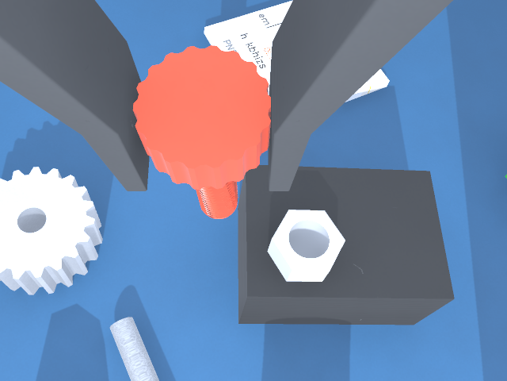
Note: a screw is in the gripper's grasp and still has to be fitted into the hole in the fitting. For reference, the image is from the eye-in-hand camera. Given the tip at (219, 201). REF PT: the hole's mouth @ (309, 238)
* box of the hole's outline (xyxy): [288, 220, 329, 258]
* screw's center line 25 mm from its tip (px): (213, 170)
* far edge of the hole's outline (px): (313, 220)
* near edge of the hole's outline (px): (304, 257)
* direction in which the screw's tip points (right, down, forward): [0.00, 0.34, 0.94]
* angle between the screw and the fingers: 0.0°
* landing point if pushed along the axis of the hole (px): (218, 206)
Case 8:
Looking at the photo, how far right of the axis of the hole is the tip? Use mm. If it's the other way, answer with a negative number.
-30
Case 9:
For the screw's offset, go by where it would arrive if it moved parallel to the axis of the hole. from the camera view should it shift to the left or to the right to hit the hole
to the right
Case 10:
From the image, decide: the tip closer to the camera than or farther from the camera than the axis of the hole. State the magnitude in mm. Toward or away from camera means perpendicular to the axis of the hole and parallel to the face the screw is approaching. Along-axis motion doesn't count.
2 mm farther
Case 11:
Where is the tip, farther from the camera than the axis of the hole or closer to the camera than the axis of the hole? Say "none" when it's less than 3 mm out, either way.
none
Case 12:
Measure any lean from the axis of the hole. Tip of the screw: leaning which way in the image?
Right
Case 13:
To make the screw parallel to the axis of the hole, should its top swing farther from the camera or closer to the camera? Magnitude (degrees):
8.0° farther
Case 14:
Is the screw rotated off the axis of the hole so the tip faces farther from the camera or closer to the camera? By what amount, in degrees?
8.0° farther
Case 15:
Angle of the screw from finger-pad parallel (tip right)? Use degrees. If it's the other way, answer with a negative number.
0.0
